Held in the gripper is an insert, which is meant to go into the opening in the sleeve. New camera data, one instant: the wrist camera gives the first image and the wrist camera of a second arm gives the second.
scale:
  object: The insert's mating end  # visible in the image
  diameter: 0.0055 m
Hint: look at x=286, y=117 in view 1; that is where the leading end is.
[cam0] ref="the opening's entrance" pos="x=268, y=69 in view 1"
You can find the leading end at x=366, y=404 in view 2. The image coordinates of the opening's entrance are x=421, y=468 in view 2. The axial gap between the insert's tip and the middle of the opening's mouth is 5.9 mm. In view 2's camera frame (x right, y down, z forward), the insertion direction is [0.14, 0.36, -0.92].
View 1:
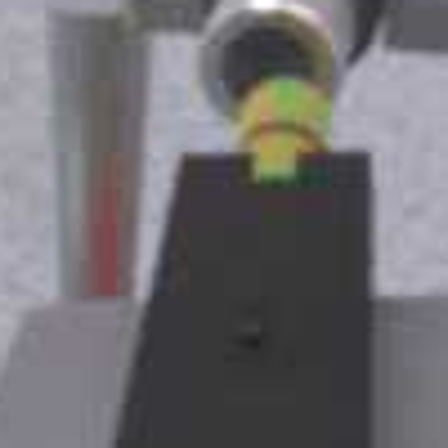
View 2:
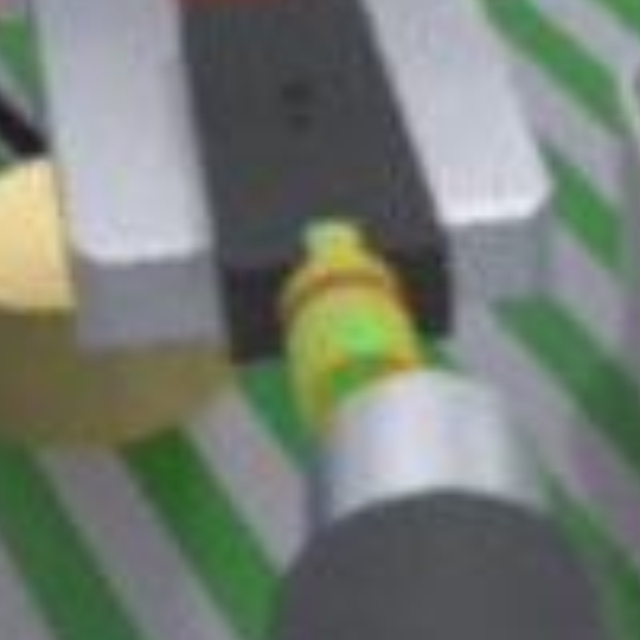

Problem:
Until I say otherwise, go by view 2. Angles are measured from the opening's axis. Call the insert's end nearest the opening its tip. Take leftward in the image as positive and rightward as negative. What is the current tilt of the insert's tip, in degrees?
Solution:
-6°
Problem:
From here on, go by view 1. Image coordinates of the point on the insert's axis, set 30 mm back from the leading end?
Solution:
x=250, y=431
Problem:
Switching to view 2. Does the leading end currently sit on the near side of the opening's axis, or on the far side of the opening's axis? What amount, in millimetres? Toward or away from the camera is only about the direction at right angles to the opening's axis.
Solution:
Far side, 0.4 mm
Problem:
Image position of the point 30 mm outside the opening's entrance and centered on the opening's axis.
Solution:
x=390, y=148
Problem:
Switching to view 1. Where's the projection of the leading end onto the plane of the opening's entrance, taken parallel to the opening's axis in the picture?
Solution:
x=300, y=76
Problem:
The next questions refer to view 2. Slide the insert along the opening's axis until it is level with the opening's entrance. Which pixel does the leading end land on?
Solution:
x=370, y=481
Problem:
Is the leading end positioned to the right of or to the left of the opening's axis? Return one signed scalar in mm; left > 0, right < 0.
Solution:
+2.1
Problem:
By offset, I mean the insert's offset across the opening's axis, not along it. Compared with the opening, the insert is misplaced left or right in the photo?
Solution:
Left
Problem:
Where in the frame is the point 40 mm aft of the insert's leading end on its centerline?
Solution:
x=275, y=48
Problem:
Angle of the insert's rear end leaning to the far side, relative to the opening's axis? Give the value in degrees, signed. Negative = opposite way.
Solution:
0
